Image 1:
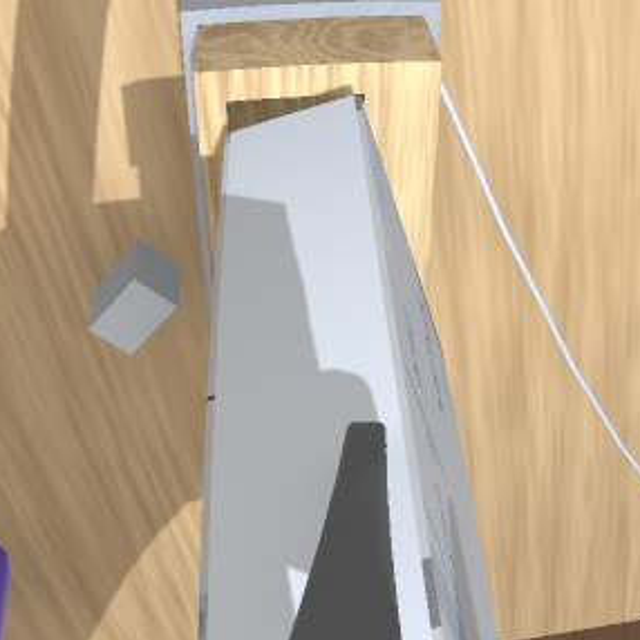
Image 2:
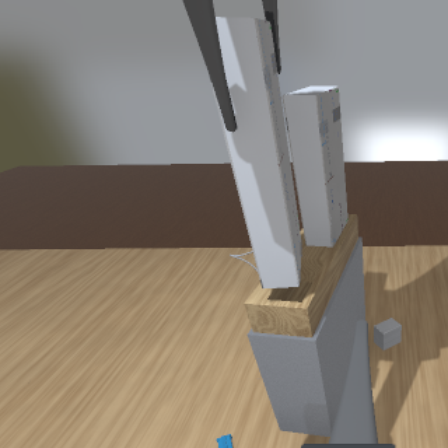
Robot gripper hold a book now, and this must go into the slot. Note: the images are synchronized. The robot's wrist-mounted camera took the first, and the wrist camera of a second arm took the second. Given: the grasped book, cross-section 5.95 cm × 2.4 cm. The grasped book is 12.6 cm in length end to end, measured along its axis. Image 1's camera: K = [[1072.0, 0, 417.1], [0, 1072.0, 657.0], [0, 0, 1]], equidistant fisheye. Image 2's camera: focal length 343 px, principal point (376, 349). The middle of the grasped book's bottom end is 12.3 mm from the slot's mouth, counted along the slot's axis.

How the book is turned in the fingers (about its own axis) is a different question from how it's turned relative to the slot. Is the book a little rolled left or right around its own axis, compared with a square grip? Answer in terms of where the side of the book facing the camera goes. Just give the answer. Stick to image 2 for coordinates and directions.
right
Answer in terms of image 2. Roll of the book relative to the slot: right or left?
right
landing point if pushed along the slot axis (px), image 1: (337, 215)
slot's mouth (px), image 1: (299, 234)
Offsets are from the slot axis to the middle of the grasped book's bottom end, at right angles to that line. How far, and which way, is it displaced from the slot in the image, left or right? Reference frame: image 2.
8 mm left
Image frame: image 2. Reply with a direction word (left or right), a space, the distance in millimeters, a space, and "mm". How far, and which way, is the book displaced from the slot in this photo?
left 8 mm
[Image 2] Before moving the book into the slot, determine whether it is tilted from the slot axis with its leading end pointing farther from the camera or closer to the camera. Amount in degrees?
1° farther
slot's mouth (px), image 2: (298, 278)
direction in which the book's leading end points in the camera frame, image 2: [-0.01, 0.73, 0.68]
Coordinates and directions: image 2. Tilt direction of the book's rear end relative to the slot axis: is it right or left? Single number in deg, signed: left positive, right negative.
-1
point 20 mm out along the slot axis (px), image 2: (294, 253)
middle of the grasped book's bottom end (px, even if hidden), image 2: (284, 265)
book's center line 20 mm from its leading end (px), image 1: (348, 309)
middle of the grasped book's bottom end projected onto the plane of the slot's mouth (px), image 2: (287, 280)
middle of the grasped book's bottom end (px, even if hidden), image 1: (342, 248)
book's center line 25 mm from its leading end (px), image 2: (277, 231)
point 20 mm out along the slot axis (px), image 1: (304, 291)
